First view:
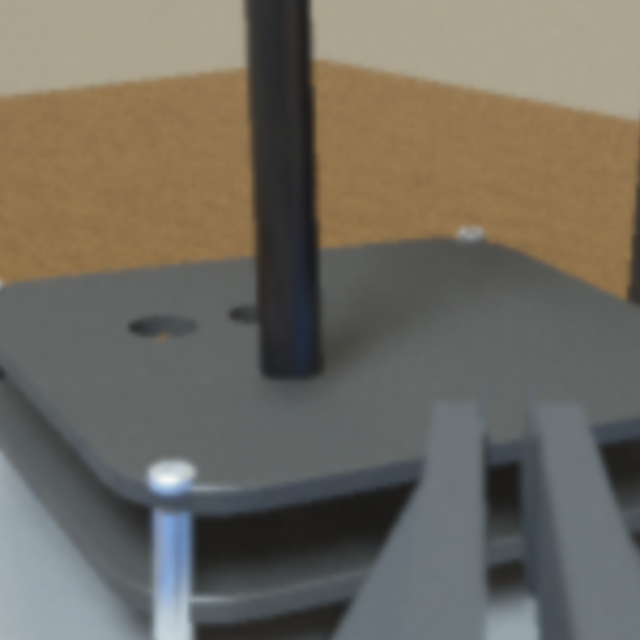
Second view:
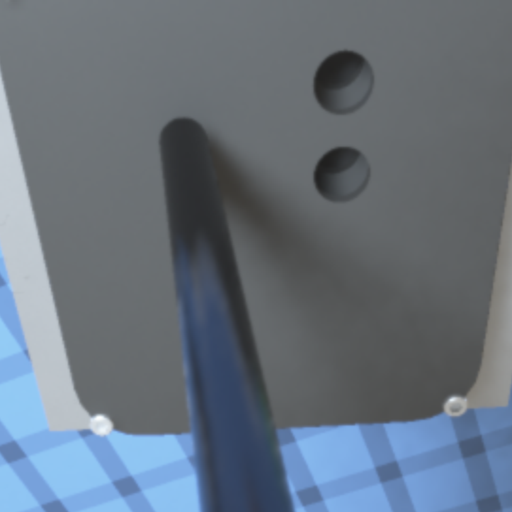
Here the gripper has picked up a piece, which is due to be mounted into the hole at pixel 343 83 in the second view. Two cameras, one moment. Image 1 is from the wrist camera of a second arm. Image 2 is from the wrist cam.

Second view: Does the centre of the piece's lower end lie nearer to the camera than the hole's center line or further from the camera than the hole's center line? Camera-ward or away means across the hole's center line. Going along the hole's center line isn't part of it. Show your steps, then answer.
The second view: tip at [183, 142], hole at [343, 83]
The first view: tip at [291, 372], hole at [163, 326]
Let g be the gap along the axis, d the offset away from the second view's camera, and s the offset to the right in the second view
s ≈ -33.3 mm
In the second view it looks -1.7 mm out along the axis: 0.3 g + 0.91 d + 0.28 s = -1.7
In the first view it looks -7.4 mm out along the axis: 0.95 g + 0.12 d + 0.29 s = -7.4
Solving: g = 1.4 mm, d = 7.9 mm
Answer: Further
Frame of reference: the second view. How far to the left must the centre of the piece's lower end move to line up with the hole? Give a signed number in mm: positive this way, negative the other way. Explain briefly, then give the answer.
Tip at [183, 142], hole at [343, 83]
Gap along the axis ≈ 1.4 mm
Pushed straight in, it lands at [183, 140]
Its miss has a component of 163.4 px to the left
Scale that way ≈ 4.91 px/mm
Offset = 163.4 / 4.91 = 33.3 mm
Answer: -33.3
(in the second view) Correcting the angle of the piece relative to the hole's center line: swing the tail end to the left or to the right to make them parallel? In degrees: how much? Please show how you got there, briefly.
Tip at [183, 142]
50 mm back along its center line: [201, 248]
If it were straight, that would be at [170, 251]
The difference has a component of 31.1 px to the right
At about 6.06 px/mm, that's 31.1 / 6.06 = 5.1 mm
Its tail end leans asin(5.1 / 50) = 6° that way, so its tip points to the left
Answer: Left, 6 degrees
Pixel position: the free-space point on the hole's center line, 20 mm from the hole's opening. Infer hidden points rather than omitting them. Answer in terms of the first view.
[161, 214]
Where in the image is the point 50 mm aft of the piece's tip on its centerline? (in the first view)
[279, 50]
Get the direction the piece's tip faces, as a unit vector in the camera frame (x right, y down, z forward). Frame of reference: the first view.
[0.01, 0.97, 0.26]
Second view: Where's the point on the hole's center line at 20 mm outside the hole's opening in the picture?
[353, 117]
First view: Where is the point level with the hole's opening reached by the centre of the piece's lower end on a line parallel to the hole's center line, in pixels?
[291, 380]
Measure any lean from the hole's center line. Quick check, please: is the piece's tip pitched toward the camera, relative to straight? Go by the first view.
Yes
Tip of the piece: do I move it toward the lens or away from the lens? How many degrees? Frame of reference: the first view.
Away from the lens, 5°
